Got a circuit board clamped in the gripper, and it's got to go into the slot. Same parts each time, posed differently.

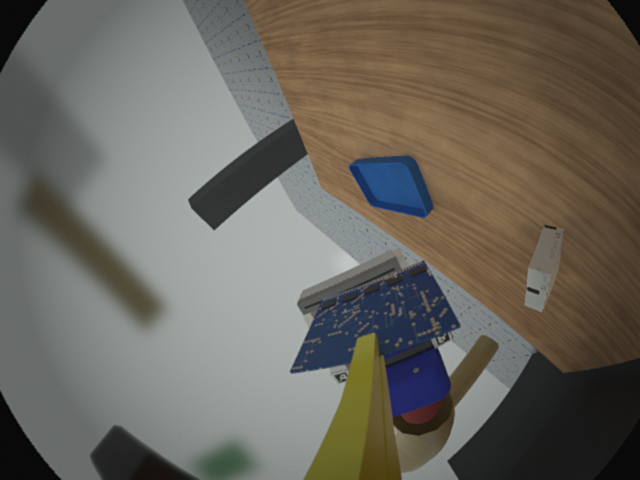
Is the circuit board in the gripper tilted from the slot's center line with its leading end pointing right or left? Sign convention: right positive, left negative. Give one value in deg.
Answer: 5

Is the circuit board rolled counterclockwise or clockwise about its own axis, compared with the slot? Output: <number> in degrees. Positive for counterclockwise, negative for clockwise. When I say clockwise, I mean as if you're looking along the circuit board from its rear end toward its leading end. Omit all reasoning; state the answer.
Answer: -2

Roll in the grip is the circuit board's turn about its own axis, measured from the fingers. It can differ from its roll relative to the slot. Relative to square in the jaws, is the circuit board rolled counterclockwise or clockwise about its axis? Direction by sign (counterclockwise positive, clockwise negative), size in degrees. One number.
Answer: 0

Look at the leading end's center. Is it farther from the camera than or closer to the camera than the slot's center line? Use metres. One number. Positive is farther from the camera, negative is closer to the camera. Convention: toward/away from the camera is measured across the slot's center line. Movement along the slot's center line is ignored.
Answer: -0.0105

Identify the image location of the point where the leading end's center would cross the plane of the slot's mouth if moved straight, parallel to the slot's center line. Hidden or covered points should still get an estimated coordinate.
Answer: (370, 274)

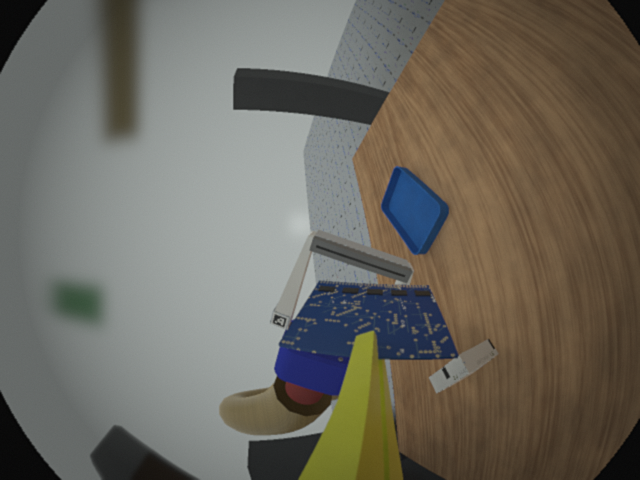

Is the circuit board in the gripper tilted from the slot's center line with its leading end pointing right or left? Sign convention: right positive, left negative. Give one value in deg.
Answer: 4

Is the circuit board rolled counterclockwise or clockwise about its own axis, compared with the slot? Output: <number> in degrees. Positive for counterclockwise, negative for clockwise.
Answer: 19

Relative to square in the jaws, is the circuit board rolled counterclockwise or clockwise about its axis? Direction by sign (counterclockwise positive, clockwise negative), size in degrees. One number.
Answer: -25

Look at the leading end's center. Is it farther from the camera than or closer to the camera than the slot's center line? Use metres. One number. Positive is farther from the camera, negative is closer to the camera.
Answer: 0.0041

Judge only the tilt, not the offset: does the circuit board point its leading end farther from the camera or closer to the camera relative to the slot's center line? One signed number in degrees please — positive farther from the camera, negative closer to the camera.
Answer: 5

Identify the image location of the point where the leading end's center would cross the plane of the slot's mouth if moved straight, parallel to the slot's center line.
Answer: (372, 266)

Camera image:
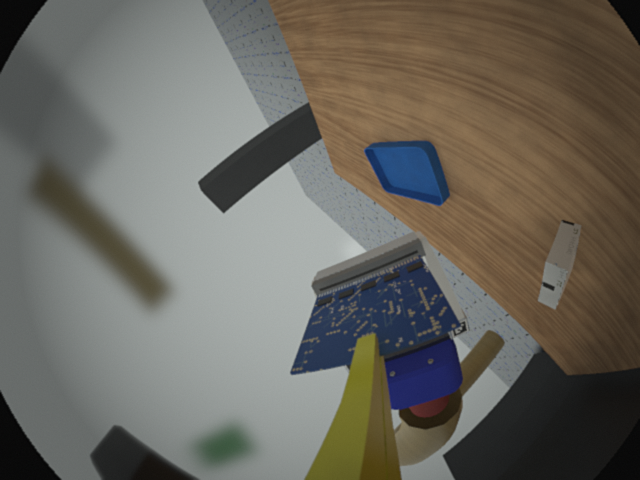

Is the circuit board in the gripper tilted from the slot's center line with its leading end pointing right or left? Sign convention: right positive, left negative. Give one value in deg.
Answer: 0

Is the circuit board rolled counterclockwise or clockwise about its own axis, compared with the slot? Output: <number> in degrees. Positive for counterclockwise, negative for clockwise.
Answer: 0

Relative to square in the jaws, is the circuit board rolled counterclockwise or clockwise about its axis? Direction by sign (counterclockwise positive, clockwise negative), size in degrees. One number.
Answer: 0

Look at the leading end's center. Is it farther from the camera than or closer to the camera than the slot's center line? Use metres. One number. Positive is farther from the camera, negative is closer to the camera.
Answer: 0.0000

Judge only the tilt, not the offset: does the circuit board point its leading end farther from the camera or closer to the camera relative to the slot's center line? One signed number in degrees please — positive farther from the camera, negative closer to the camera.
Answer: 0

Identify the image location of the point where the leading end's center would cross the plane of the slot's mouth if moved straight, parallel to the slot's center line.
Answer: (367, 272)

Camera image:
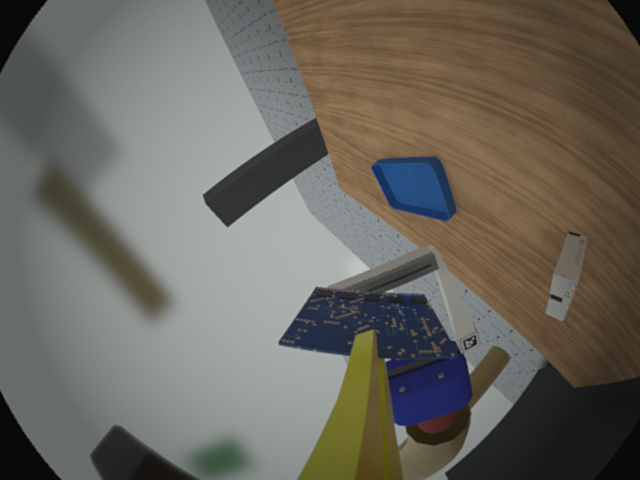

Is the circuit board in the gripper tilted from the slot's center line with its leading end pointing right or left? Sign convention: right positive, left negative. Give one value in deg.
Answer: 0

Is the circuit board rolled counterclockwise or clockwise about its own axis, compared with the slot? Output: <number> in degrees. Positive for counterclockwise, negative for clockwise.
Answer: -27

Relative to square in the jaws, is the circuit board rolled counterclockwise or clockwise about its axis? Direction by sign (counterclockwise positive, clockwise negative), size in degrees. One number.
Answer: -28

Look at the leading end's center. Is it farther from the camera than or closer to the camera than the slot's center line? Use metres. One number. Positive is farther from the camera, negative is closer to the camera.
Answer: 0.0022

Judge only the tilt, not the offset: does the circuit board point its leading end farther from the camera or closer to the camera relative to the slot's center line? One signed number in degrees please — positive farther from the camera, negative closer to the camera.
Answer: 5

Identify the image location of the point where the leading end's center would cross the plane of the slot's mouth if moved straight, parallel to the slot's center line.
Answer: (370, 290)

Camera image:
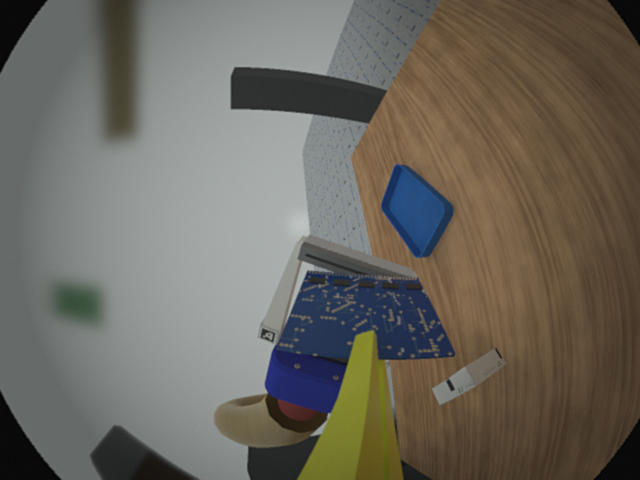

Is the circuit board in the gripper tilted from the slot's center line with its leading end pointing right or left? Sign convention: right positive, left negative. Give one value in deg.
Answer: -2

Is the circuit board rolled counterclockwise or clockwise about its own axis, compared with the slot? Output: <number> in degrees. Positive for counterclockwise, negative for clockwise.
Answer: 15

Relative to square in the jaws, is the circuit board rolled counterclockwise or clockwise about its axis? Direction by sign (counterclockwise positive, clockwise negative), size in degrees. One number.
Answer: -29

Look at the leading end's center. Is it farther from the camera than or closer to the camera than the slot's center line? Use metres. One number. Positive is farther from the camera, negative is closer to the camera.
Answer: 0.0011

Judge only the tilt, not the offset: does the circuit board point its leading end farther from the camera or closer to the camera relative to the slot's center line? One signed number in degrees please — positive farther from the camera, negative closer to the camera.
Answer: -1

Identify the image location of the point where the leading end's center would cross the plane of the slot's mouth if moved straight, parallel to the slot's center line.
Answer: (363, 274)

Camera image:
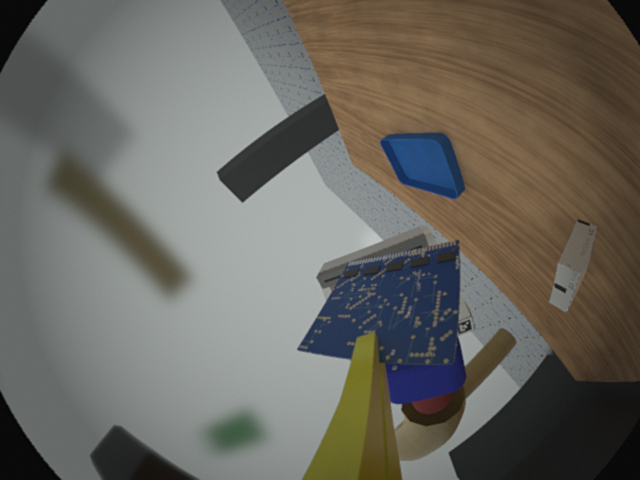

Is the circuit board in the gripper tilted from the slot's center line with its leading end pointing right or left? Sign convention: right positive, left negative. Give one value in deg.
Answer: 14

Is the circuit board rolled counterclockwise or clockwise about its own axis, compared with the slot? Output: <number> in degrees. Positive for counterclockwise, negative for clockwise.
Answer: 0

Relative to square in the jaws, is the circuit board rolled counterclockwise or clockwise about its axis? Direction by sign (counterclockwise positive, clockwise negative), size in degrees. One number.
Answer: -1

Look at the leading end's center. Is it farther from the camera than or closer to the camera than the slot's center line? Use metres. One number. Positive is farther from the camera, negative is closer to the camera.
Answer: -0.0143

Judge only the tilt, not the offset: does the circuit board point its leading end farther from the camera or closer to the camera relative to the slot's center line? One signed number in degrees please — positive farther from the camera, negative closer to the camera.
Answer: -16

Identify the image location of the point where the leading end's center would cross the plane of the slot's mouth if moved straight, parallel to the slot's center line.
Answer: (397, 244)

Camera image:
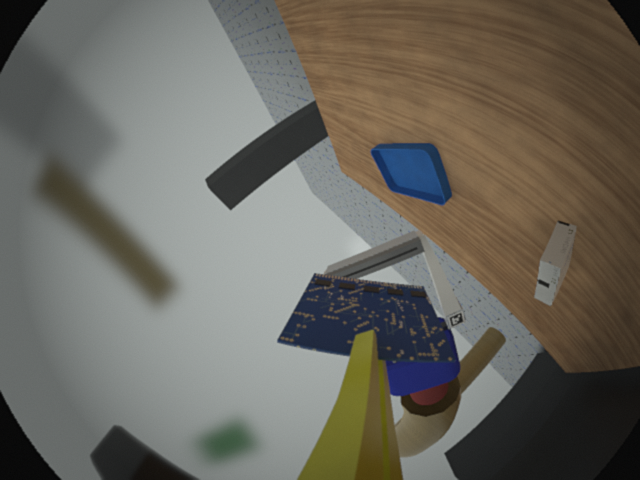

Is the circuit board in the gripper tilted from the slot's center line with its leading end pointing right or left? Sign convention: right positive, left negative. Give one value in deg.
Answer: 0

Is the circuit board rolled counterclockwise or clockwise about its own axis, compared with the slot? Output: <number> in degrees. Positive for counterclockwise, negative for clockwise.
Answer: -31

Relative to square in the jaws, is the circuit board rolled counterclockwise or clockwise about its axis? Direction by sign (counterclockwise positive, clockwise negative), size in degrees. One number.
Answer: -31

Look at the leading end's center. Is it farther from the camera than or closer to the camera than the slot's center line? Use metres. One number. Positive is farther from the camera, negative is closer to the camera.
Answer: -0.0023

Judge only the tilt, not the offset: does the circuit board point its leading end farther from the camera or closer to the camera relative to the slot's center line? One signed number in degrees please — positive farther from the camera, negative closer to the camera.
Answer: 3

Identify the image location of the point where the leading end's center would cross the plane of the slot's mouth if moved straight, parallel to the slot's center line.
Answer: (369, 263)
